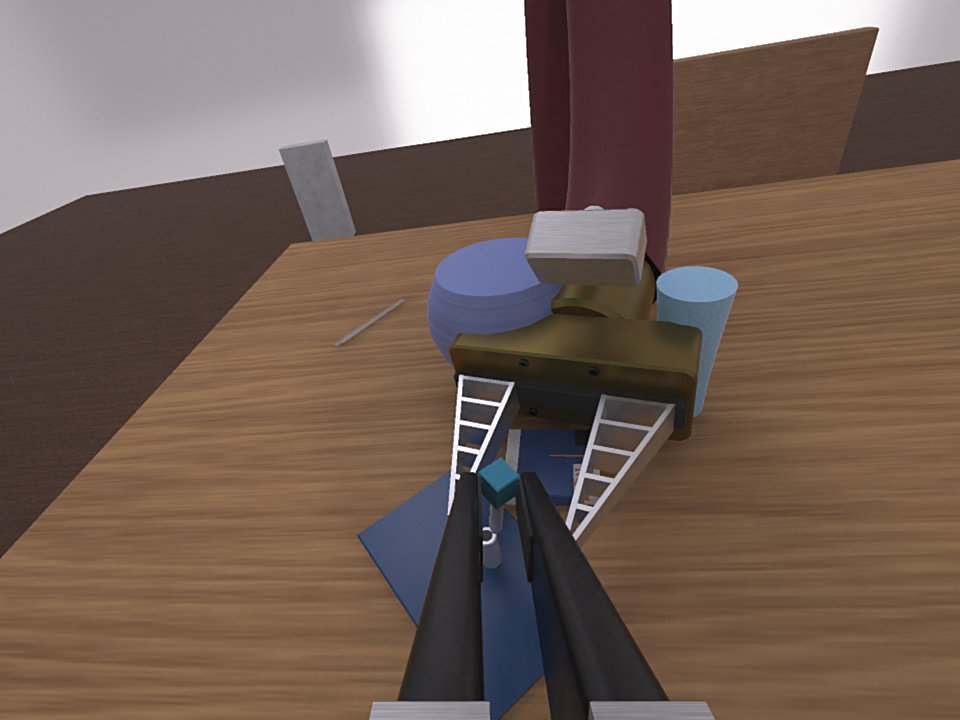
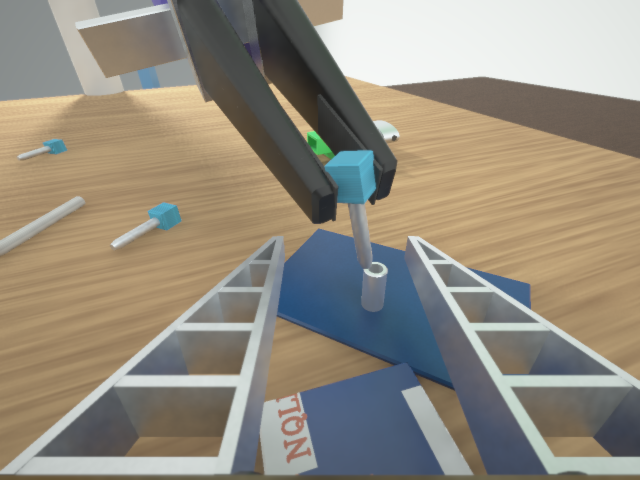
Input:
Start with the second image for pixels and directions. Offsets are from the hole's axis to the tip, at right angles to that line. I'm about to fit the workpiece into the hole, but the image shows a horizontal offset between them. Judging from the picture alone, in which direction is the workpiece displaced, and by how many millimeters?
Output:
Left, 3.3 mm.
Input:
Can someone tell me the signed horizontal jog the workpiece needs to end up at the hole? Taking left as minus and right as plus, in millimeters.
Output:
+3.3 mm
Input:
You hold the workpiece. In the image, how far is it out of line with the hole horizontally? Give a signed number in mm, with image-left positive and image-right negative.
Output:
+3.3 mm
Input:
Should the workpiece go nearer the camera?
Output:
No
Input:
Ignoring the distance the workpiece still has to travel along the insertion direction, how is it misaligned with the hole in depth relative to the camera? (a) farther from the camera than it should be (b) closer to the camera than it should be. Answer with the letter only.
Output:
b
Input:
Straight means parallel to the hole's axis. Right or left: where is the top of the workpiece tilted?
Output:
left
